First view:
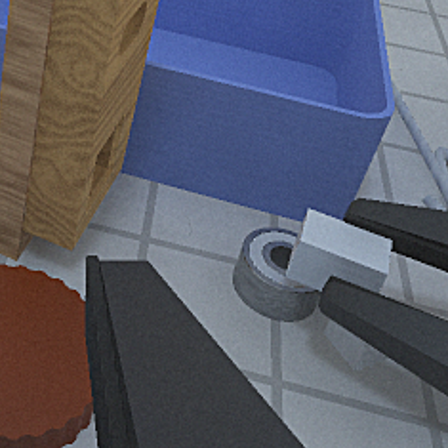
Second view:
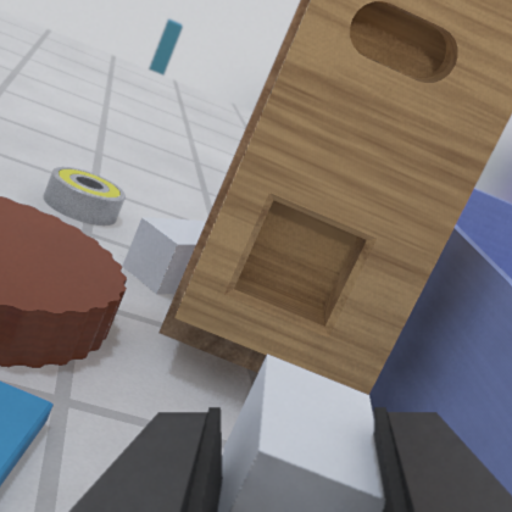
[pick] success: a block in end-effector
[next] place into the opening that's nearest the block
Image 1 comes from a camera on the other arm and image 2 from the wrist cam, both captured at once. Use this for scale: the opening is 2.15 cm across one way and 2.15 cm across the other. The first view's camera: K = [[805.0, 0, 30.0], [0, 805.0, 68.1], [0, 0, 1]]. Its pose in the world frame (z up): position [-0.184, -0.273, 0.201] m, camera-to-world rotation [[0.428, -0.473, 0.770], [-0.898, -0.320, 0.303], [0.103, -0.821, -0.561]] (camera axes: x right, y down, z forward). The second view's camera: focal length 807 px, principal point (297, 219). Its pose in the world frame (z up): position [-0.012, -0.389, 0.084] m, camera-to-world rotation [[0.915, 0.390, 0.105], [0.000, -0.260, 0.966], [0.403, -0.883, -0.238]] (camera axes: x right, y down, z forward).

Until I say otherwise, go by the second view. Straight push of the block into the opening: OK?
Yes. It's lined up and straight, so push it straight in.
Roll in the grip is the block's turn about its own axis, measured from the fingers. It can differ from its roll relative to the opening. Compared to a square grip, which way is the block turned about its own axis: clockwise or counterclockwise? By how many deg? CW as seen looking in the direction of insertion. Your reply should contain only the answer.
Clockwise, 24°
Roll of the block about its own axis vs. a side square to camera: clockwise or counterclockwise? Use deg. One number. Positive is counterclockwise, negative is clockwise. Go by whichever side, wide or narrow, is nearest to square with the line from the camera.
-24
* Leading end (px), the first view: (296, 242)
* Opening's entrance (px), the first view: (105, 163)
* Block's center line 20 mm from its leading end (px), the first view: (365, 268)
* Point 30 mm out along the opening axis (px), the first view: (195, 198)
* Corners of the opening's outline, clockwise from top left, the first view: (122, 119), (111, 169), (87, 208), (98, 156)
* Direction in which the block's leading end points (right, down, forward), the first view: [-0.90, -0.32, 0.30]
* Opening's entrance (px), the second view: (299, 267)
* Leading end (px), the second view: (296, 420)
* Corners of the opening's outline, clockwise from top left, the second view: (273, 201), (367, 242), (325, 329), (233, 291)
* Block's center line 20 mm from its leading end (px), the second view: (295, 508)
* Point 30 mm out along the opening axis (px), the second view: (300, 321)
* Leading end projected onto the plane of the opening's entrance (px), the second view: (296, 274)
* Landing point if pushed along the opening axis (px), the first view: (104, 168)
